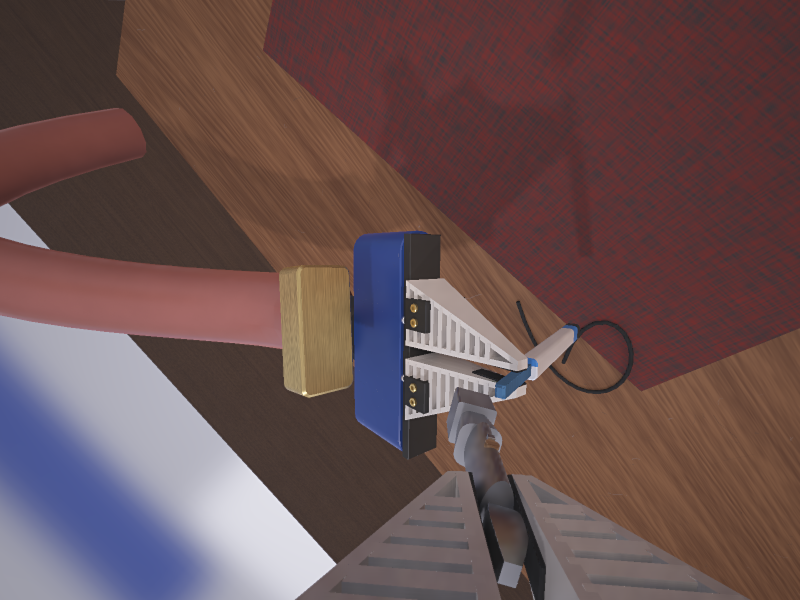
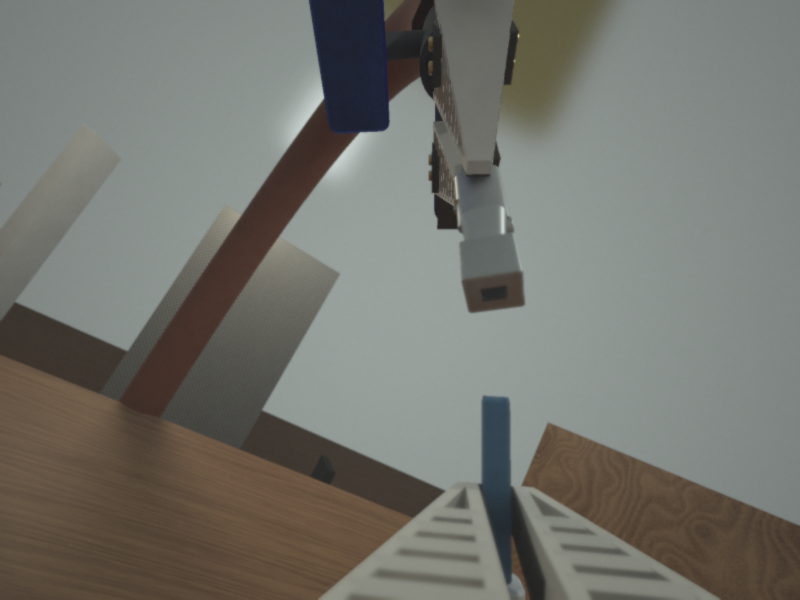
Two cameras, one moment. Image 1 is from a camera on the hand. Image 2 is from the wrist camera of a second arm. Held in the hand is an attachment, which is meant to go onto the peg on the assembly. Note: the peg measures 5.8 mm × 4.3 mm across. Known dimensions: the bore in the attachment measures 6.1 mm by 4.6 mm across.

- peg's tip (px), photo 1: (499, 392)
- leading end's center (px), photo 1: (468, 409)
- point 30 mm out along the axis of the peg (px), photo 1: (467, 419)
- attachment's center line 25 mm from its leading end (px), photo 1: (476, 443)
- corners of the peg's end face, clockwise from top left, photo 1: (494, 384), (504, 386), (503, 399), (494, 397)
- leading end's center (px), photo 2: (494, 293)
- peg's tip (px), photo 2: (495, 396)
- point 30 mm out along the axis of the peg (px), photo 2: (495, 271)
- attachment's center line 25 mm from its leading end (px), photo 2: (484, 229)
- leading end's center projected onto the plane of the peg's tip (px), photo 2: (494, 396)
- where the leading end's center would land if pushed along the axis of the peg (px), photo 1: (493, 389)
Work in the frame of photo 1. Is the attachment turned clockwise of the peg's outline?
Yes.
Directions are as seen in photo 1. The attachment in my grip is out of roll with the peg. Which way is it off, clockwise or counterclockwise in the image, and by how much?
Clockwise, by 13°.
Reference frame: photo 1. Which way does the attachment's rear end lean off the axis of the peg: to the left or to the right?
right
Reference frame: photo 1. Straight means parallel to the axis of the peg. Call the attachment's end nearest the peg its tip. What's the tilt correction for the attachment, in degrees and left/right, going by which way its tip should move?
30° right
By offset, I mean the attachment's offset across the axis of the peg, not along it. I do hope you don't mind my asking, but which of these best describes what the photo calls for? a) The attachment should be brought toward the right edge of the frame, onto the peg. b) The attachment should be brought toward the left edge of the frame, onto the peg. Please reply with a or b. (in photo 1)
a
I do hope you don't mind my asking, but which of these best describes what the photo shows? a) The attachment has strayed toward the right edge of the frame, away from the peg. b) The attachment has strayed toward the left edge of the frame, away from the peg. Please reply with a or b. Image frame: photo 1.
b
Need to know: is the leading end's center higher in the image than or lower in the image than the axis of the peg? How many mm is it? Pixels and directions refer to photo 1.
higher, 1 mm
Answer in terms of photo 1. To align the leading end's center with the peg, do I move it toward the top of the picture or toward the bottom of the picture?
down
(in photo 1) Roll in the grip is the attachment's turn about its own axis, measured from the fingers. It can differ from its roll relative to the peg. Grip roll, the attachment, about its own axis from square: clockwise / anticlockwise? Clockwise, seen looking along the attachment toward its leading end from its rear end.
clockwise
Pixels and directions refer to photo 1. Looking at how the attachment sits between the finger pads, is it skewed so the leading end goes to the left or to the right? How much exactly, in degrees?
0°
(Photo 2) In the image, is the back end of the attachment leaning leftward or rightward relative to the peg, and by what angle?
Leftward, 6°
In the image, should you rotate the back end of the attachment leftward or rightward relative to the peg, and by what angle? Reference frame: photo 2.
Rightward, 6°
